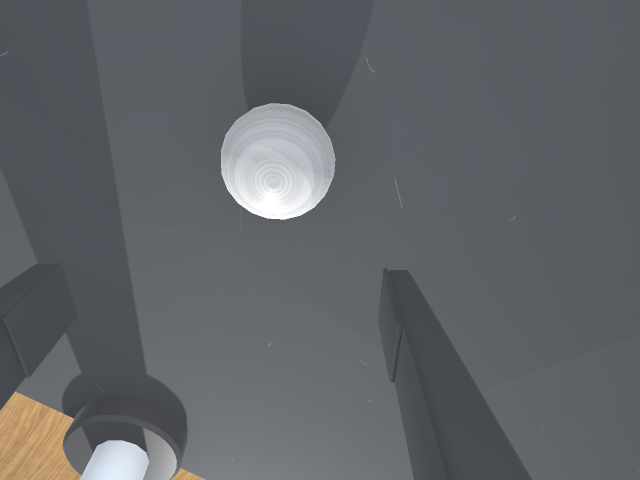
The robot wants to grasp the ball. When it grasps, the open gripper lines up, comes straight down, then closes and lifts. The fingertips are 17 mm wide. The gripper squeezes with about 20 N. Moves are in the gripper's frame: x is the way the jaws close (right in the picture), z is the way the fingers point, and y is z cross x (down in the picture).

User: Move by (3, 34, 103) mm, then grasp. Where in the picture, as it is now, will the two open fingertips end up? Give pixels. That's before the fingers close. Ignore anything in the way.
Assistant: (197, 228) and (353, 231)

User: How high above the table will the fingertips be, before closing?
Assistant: 38 mm

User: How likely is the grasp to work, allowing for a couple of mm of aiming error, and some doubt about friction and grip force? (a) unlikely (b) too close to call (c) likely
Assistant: a
